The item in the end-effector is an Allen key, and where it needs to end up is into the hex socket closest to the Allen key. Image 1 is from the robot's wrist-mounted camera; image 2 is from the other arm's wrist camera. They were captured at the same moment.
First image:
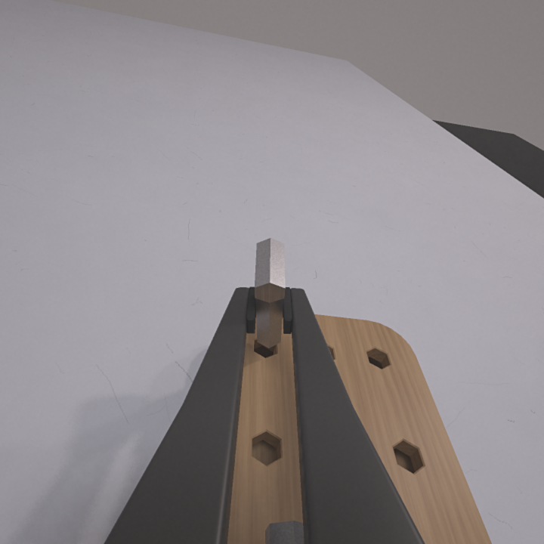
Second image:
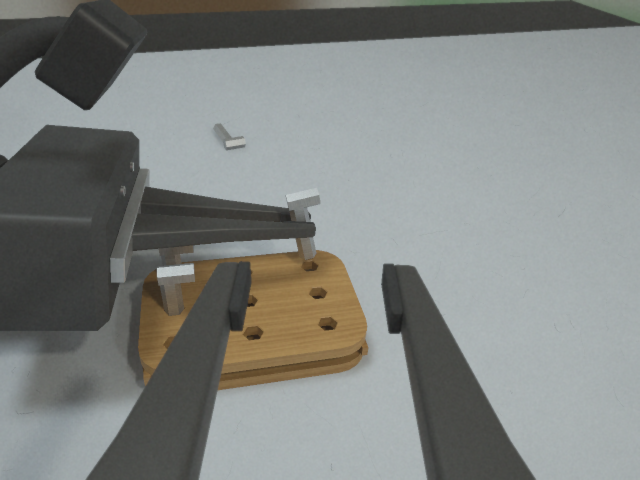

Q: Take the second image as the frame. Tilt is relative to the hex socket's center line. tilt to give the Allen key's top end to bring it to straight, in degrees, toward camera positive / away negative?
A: +8°

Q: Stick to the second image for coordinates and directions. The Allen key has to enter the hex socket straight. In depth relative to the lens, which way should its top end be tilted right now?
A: Toward the lens

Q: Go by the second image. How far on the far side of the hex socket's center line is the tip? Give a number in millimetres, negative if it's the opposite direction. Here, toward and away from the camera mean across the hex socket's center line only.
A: -0.3

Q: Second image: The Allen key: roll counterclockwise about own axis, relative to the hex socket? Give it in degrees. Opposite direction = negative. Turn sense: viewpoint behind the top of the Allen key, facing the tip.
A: -1

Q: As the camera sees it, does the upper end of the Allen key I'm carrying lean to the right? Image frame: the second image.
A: No
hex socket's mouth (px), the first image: [265, 346]
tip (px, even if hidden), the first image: [269, 336]
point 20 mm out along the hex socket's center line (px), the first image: [275, 310]
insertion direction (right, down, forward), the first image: [-0.19, 0.75, 0.63]
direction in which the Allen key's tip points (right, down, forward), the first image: [-0.01, 0.63, 0.78]
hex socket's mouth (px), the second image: [309, 265]
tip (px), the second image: [308, 256]
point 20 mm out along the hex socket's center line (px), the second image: [310, 237]
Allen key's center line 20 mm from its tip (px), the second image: [301, 224]
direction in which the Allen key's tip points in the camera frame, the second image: [0.17, 0.86, 0.48]
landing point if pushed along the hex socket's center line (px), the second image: [307, 265]
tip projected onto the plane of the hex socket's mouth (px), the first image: [265, 348]
